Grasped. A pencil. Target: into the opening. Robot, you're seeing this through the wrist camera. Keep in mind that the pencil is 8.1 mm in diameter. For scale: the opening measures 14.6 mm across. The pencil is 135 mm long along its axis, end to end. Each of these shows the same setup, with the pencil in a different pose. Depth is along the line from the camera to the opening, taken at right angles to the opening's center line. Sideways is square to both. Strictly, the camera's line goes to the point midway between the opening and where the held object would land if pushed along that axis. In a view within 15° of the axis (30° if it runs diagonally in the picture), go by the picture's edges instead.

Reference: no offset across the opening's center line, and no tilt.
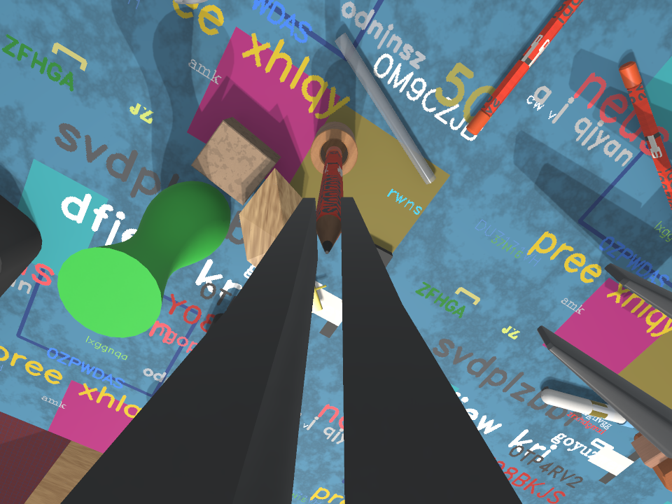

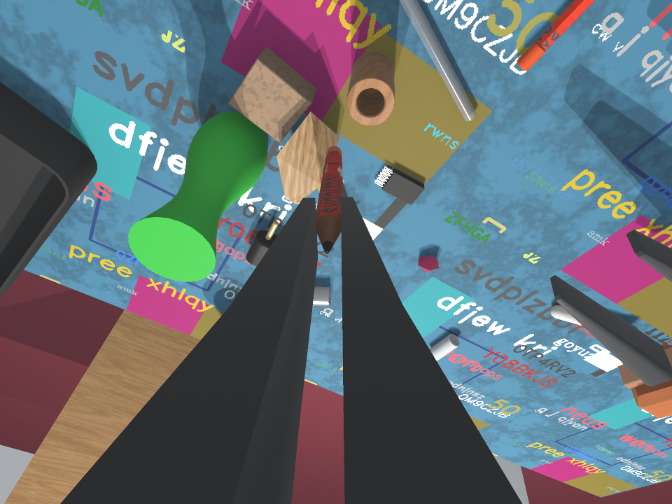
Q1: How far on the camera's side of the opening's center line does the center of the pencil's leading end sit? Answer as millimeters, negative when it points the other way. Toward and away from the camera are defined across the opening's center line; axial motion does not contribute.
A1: -23
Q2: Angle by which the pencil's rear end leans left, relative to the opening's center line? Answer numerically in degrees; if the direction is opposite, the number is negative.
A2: -2.6
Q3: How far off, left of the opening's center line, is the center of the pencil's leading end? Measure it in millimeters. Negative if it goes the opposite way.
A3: +15
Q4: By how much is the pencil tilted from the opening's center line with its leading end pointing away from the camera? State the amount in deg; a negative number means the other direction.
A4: +20.0
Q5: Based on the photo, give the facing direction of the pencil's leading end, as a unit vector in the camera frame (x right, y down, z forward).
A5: [0.01, -0.39, 0.92]

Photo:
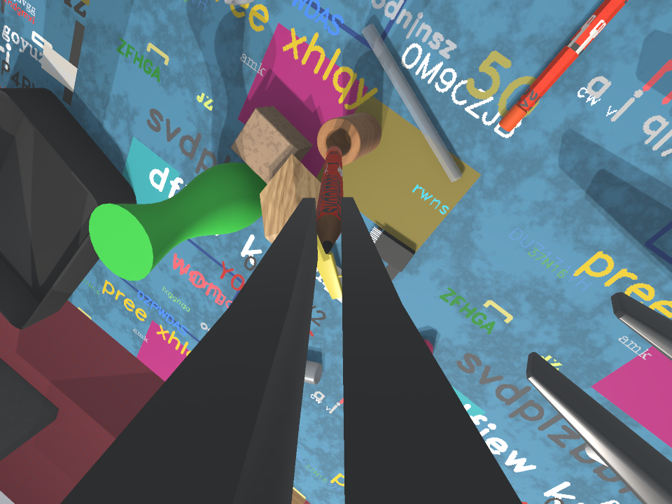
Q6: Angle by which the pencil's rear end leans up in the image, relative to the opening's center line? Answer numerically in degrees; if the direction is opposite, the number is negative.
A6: -7.6
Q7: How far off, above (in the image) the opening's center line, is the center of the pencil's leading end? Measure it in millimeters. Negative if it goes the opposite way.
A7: -5
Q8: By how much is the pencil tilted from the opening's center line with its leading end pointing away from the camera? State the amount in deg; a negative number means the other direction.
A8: +19.6
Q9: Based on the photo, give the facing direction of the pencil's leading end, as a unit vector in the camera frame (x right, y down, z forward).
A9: [0.01, -0.39, 0.92]

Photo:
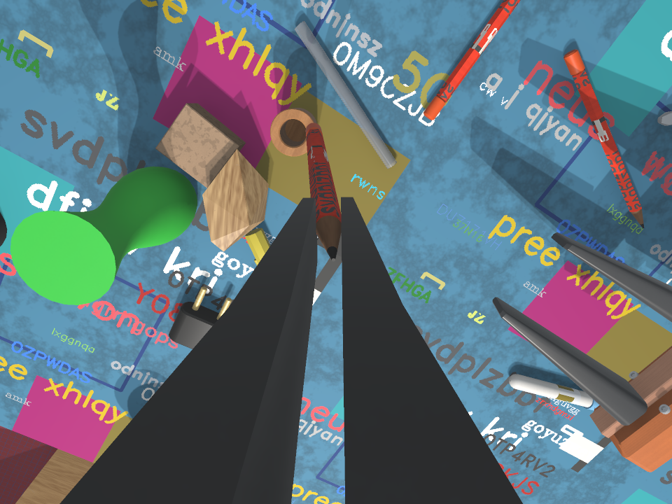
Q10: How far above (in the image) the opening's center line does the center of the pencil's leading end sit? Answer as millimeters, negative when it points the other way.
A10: +2
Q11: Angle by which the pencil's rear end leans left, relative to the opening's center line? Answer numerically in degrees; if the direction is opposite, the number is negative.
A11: -3.3
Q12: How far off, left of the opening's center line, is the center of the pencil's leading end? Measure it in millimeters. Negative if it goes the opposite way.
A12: -12
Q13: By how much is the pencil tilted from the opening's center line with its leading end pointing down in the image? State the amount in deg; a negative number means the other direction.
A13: -8.4
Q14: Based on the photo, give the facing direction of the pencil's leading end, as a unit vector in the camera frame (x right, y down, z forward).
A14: [-0.08, -0.48, 0.87]

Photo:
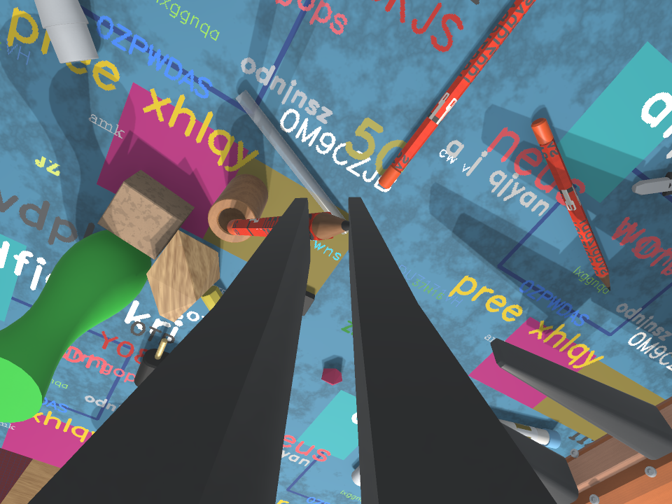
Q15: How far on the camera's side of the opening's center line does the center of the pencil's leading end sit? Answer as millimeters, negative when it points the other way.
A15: -1
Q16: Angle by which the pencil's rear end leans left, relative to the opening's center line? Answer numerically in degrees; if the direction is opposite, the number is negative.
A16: -9.2
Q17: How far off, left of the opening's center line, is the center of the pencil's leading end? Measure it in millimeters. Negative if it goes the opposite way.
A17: -3
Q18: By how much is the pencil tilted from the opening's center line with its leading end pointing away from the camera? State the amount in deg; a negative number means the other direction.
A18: +33.8
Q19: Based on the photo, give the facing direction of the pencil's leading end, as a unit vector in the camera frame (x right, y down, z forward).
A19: [-0.42, -0.05, 0.90]

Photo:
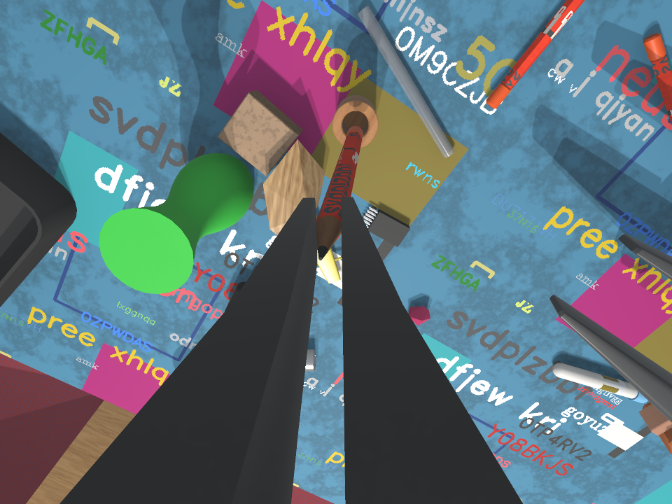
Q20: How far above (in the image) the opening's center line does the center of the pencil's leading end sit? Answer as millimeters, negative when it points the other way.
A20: -2
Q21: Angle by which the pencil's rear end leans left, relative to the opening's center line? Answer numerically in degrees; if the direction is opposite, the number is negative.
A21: +3.0
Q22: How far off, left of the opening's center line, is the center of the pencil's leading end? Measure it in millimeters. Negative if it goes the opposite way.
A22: 0
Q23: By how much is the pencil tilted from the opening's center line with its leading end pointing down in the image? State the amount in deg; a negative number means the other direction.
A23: -2.8
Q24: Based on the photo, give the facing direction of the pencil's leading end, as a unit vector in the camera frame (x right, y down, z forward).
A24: [0.10, -0.46, 0.88]

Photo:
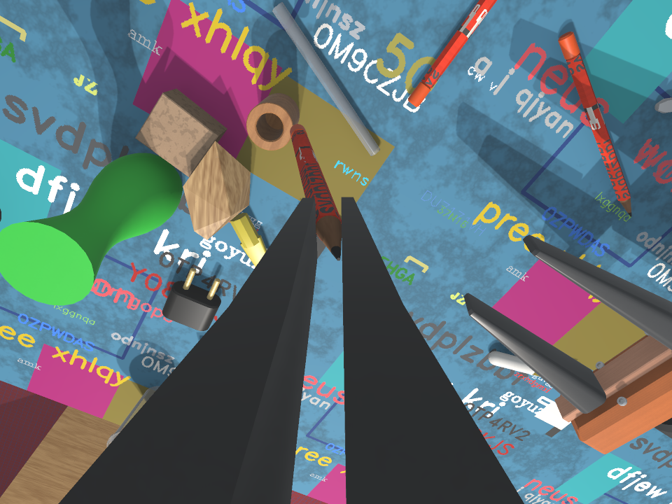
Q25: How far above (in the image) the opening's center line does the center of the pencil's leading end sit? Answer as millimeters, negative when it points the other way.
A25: 0
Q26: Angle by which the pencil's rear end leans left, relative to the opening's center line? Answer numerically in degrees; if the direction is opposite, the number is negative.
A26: -9.0
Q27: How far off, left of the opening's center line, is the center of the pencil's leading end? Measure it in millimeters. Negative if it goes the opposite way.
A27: -16
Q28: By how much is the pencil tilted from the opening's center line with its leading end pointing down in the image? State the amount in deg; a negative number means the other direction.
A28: -0.7
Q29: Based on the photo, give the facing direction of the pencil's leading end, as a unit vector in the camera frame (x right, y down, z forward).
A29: [-0.15, -0.47, 0.87]

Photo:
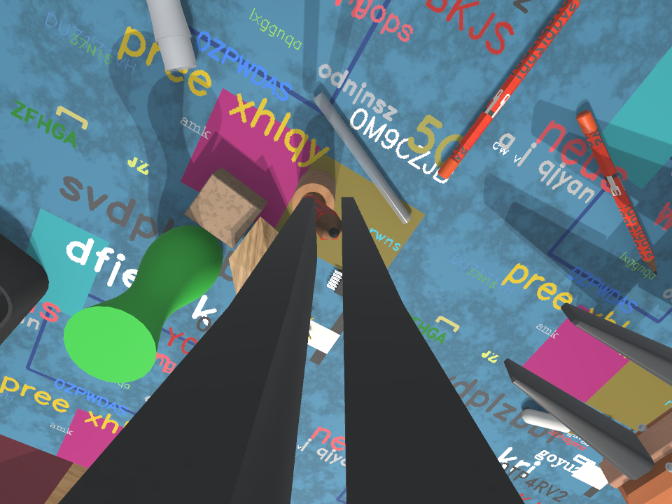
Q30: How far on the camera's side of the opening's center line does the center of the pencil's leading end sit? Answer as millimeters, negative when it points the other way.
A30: +5
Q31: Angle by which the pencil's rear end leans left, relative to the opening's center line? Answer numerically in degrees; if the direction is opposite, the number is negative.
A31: -3.6
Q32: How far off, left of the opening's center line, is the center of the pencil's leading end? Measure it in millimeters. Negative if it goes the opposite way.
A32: +3
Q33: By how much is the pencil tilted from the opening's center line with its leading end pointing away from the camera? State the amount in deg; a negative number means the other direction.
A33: +13.0
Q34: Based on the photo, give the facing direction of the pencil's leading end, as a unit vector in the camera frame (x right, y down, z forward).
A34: [-0.11, -0.18, 0.98]
